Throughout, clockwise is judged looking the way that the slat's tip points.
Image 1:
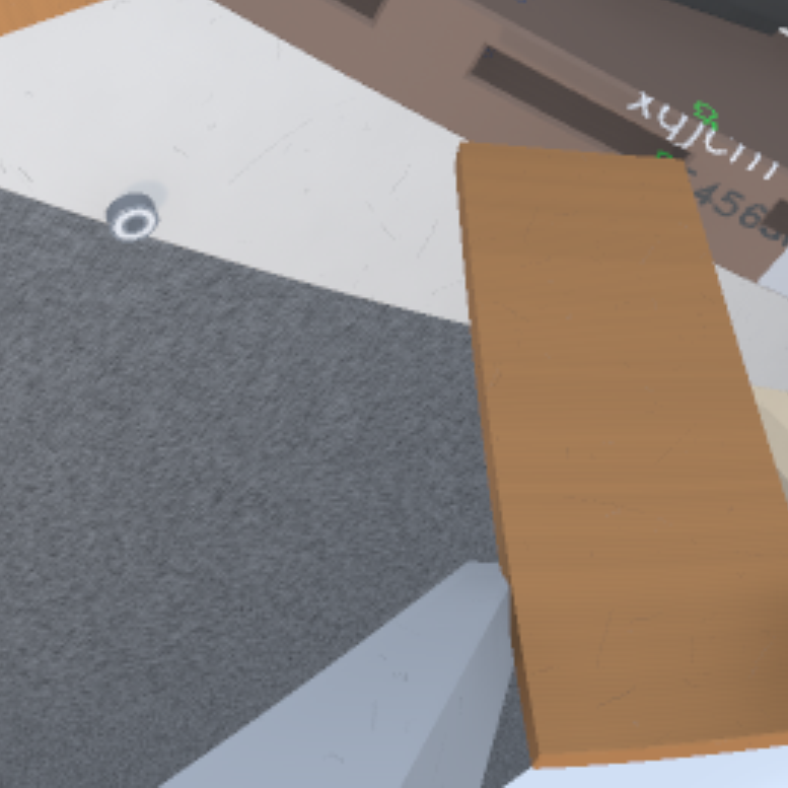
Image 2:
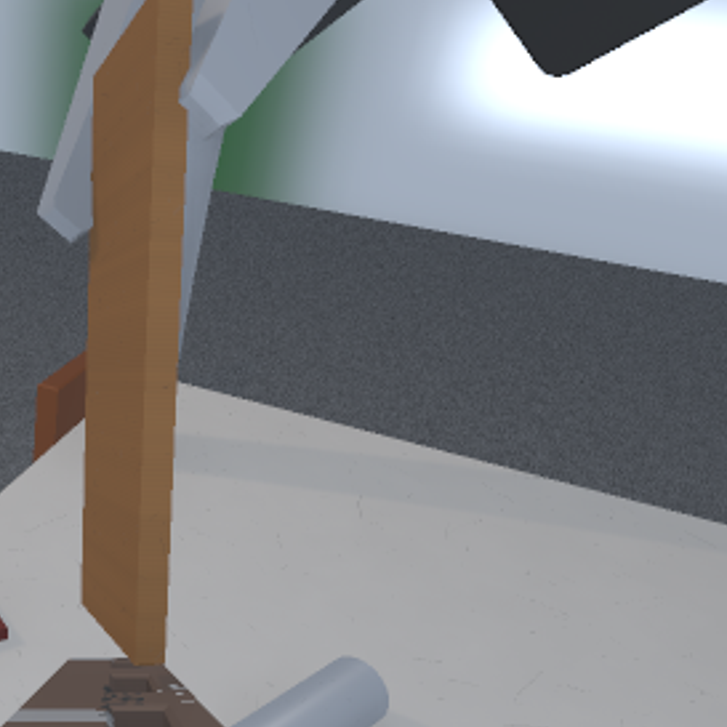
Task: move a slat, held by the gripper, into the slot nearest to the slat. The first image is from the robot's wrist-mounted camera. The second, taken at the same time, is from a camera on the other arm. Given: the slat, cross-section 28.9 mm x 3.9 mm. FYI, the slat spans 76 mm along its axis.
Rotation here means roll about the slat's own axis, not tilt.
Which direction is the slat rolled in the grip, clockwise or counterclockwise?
Clockwise

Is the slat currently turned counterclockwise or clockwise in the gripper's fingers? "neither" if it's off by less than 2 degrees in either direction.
Clockwise
